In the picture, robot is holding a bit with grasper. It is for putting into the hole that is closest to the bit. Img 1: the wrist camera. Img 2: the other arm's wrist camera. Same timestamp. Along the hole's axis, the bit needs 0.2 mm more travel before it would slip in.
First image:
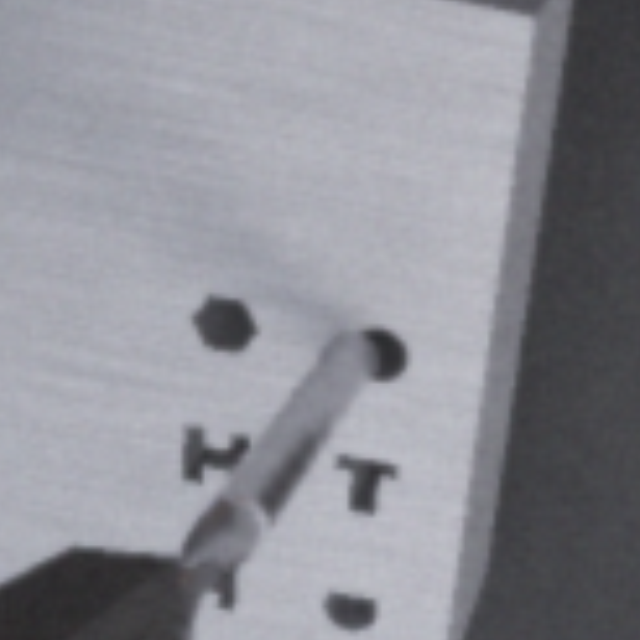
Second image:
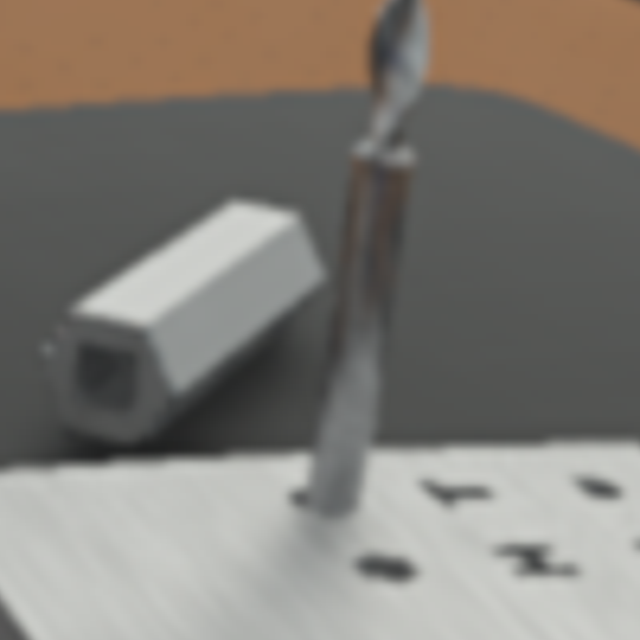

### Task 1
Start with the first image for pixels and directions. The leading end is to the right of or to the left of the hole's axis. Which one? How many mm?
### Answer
left, 1.9 mm
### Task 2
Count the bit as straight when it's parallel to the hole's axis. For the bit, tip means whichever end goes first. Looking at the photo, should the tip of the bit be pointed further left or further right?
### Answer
It should be pointed further left.
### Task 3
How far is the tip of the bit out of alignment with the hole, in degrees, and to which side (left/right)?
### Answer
2 degrees, right
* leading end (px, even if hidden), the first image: [354, 354]
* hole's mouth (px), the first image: [378, 355]
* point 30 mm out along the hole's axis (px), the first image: [266, 540]
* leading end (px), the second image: [331, 507]
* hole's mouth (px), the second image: [318, 499]
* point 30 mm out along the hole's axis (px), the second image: [359, 104]
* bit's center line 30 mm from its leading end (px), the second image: [389, 112]
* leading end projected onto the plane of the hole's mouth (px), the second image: [331, 509]
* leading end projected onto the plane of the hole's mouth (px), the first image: [354, 353]
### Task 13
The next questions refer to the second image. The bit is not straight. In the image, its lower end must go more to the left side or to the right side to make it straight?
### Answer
right
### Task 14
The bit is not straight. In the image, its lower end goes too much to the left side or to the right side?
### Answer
left
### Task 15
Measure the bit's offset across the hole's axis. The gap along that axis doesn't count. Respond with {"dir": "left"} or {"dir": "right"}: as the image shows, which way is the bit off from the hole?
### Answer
{"dir": "right"}
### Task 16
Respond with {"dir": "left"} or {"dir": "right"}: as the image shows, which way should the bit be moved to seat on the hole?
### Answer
{"dir": "left"}
